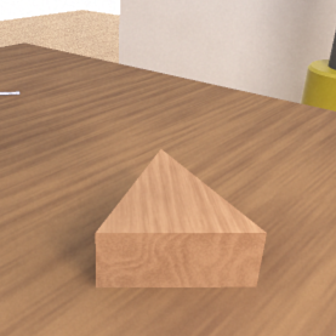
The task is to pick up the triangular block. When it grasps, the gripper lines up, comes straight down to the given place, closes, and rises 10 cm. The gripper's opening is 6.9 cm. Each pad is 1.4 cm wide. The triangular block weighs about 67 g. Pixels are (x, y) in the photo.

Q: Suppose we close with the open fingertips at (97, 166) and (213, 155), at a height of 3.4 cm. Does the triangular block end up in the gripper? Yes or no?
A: No
